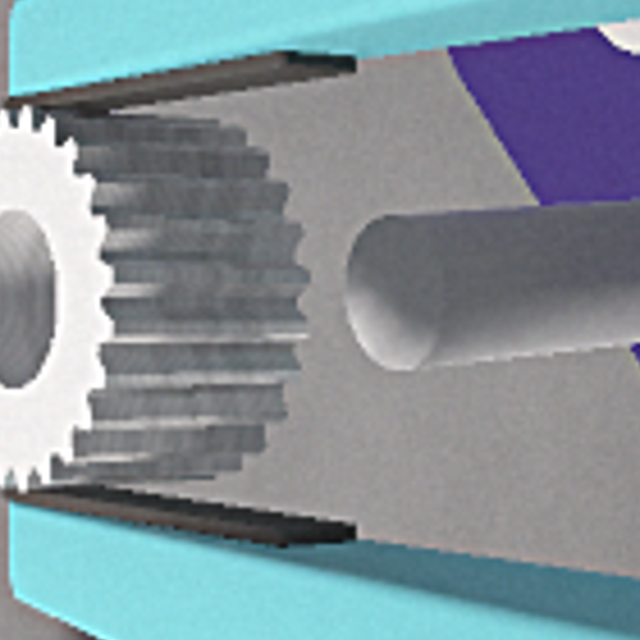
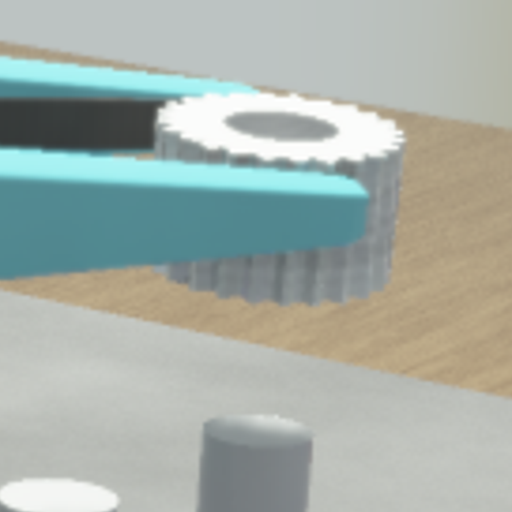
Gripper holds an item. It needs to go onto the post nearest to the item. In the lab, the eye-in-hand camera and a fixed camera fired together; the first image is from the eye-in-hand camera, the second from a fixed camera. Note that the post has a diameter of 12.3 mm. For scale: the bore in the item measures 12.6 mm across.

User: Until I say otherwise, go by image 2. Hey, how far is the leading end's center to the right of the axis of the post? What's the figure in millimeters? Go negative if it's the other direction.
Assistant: -0.4
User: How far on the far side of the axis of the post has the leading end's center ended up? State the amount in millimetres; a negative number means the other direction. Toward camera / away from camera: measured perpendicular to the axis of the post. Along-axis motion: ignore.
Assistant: -1.0
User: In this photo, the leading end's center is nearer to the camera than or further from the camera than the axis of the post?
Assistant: Nearer
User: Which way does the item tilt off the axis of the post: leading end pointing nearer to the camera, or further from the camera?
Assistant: Further
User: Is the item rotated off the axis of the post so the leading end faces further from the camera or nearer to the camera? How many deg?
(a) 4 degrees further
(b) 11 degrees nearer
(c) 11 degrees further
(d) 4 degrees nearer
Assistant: a
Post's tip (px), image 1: [393, 292]
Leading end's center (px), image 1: [200, 299]
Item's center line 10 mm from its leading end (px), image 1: [84, 299]
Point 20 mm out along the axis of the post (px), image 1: [183, 311]
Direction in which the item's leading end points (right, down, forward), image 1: [0.85, 0.00, 0.53]
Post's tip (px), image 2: [258, 430]
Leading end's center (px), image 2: [267, 267]
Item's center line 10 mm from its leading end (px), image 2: [276, 178]
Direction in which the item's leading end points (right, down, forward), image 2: [-0.08, 0.92, 0.37]
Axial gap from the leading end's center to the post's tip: 18.9 mm
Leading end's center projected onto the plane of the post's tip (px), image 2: [254, 433]
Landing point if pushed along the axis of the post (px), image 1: [398, 282]
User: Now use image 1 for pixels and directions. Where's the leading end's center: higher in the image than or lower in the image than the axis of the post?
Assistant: Higher
